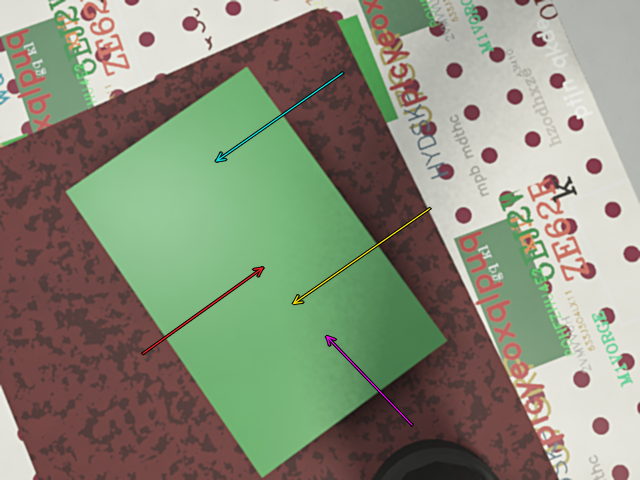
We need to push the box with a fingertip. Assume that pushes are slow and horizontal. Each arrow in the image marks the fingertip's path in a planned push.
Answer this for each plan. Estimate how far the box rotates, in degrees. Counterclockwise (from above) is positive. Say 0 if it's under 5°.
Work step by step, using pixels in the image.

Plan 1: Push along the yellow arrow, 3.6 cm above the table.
Center of mass: [262, 267]
Path: [429, 208] to [293, 303]
Looking along the push, its line passes 2.9 cm left of the center of mass.
Pushing on the left turns it clockwise.
Answer: -26
